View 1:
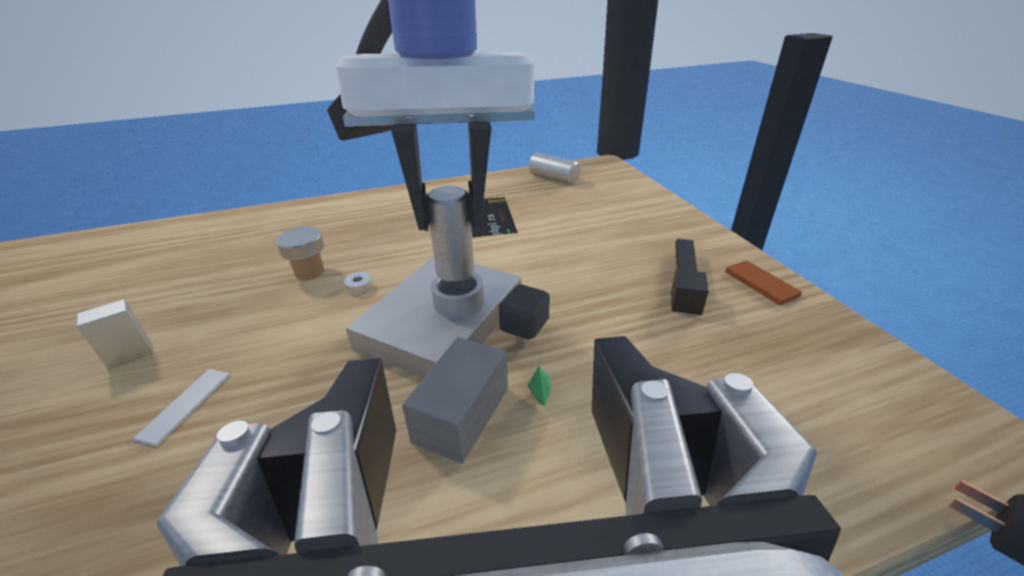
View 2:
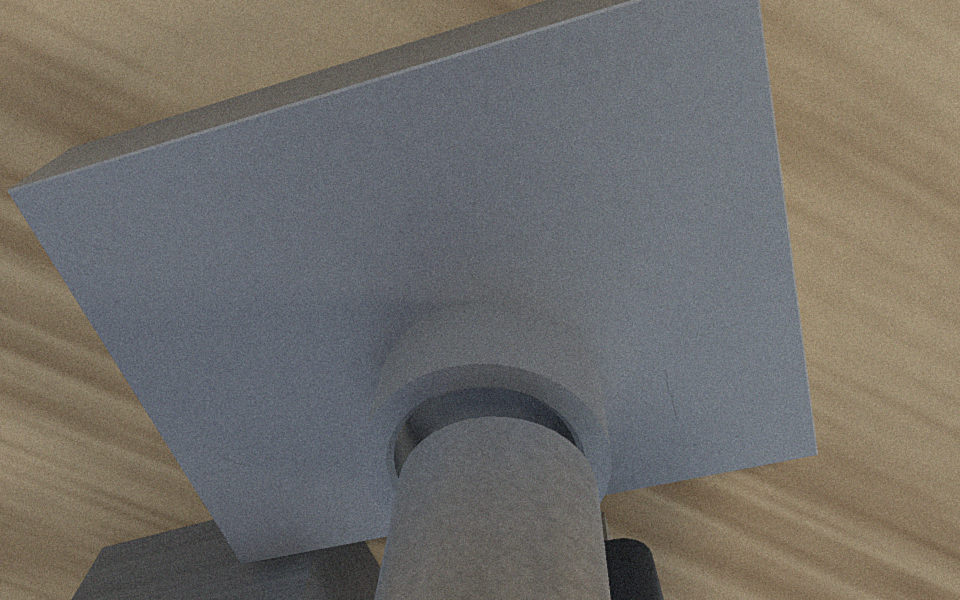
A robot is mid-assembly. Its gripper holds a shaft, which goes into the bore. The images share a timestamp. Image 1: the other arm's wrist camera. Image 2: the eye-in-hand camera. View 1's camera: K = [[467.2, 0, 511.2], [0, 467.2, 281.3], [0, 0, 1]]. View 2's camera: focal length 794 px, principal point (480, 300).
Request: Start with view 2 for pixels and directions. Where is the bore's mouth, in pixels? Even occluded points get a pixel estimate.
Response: (485, 467)
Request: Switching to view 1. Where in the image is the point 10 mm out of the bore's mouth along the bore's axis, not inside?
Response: (455, 271)
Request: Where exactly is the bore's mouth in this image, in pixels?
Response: (456, 283)
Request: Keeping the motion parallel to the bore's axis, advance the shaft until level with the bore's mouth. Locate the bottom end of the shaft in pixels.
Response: (456, 280)
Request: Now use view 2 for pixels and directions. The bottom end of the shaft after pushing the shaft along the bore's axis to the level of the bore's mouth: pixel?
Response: (499, 453)
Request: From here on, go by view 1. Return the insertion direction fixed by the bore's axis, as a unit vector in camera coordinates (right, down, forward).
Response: [0.02, 0.82, 0.57]
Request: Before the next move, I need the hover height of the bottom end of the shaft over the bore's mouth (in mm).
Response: 7
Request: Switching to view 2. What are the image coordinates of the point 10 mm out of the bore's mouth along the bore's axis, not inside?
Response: (482, 517)
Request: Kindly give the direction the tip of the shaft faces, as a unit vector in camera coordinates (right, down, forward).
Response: [0.05, -0.49, 0.87]
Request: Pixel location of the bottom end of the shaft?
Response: (497, 486)
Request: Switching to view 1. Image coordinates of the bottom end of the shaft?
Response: (455, 272)
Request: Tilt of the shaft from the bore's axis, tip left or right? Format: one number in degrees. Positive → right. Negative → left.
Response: 0.2
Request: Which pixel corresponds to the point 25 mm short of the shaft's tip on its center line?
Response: (452, 241)
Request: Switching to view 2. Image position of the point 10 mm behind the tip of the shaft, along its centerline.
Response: (495, 541)
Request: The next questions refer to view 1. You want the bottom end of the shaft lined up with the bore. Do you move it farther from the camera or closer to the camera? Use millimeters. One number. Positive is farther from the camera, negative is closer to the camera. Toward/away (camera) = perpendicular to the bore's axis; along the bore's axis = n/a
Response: -3
